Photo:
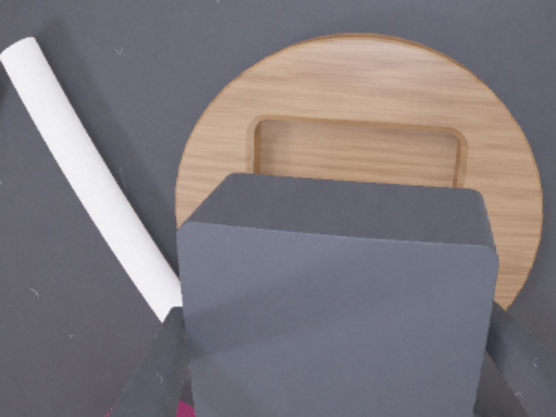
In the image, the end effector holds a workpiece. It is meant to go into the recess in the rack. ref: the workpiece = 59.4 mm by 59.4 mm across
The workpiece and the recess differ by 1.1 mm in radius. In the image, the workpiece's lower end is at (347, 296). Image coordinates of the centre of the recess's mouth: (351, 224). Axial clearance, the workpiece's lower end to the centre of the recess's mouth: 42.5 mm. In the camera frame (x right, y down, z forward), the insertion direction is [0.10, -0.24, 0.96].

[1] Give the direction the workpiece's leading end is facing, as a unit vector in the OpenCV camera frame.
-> [0.15, -0.24, 0.96]
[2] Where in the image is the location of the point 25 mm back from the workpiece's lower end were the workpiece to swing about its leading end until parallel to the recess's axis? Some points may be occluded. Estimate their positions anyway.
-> (337, 358)
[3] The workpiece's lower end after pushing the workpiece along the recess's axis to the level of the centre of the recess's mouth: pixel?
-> (358, 224)
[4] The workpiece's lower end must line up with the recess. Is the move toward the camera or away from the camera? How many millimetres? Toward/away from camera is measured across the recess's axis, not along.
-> away, 0.4 mm
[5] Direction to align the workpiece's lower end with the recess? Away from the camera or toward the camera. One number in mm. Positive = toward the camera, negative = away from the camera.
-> -0.4
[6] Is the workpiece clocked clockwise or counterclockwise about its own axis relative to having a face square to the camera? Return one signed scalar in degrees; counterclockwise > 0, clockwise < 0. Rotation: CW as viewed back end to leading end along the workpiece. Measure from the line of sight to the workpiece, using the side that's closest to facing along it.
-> 10
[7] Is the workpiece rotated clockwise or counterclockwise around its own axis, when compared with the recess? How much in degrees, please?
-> counterclockwise, 2 degrees
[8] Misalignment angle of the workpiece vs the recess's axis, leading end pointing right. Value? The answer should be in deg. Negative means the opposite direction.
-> 2
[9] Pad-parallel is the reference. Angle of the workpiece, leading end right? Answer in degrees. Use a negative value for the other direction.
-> 14
